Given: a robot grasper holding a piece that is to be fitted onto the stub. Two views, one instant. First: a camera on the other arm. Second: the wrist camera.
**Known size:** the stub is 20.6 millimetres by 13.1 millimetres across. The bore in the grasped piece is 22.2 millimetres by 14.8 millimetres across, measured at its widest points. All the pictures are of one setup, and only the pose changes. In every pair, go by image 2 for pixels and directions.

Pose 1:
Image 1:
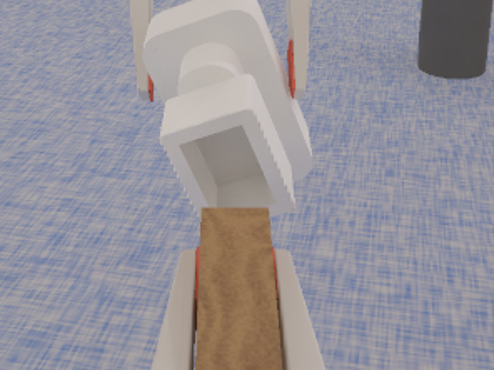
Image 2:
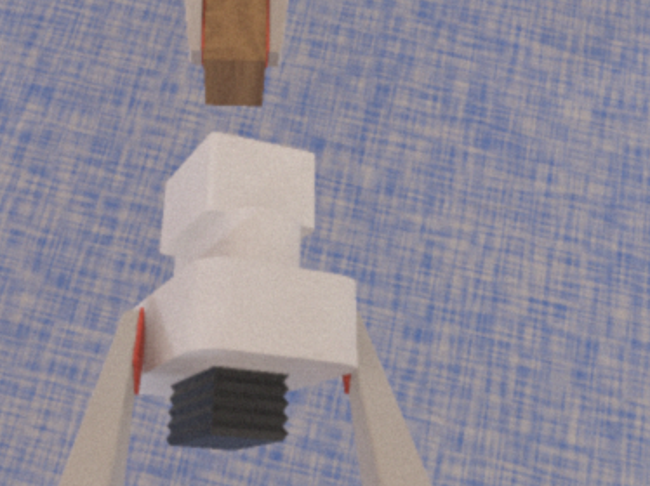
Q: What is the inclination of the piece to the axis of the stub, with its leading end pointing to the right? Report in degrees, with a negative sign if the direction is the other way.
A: 1
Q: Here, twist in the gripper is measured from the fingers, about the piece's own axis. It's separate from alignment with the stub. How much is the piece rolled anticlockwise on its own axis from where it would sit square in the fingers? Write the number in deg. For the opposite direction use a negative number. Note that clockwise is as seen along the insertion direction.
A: -21
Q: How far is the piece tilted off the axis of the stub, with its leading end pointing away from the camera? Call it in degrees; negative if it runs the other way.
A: 0
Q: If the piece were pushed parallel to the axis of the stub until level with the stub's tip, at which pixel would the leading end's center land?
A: (239, 77)

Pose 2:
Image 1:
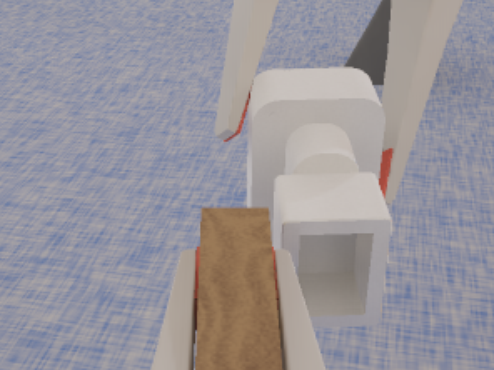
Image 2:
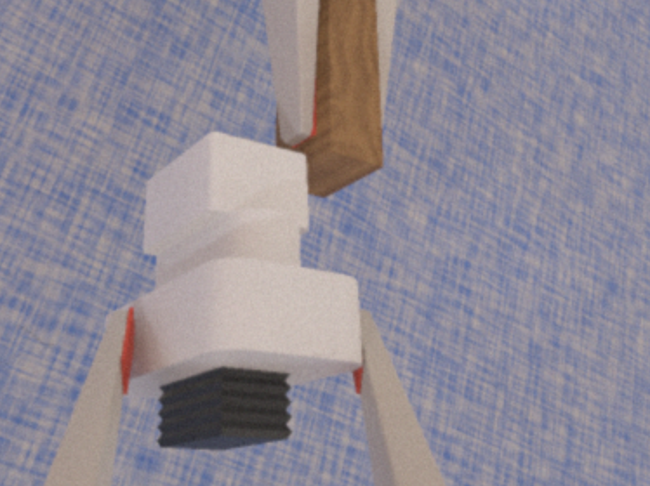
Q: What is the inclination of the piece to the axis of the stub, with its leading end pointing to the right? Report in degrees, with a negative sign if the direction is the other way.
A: -2
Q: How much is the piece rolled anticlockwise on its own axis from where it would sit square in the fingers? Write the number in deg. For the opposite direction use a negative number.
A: -30
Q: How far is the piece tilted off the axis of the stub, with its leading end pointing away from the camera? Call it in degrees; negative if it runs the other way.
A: -1
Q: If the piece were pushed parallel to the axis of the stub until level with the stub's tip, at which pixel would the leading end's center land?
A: (223, 166)
